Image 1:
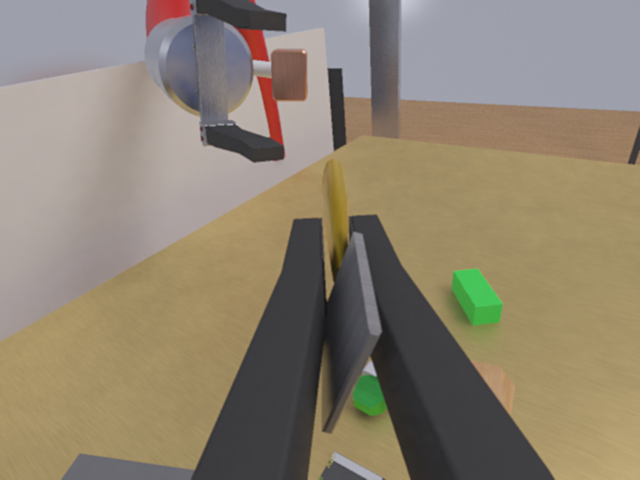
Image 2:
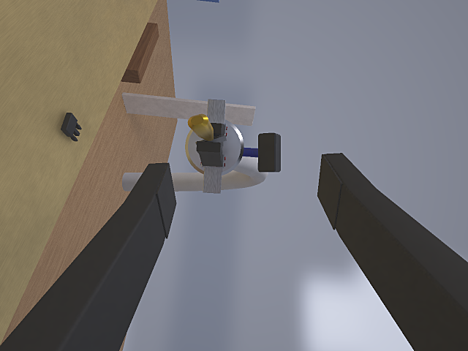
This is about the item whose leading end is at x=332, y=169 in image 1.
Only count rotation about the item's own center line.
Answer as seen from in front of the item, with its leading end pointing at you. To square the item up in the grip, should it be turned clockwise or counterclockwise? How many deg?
Clockwise, 20°
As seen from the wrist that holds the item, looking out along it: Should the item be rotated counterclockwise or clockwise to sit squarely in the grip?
Counterclockwise
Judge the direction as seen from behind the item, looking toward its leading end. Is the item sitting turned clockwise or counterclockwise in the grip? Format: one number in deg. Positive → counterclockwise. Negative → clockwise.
-20
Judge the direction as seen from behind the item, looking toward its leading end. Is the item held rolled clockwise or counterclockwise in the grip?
Clockwise
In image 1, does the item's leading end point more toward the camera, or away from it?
Away
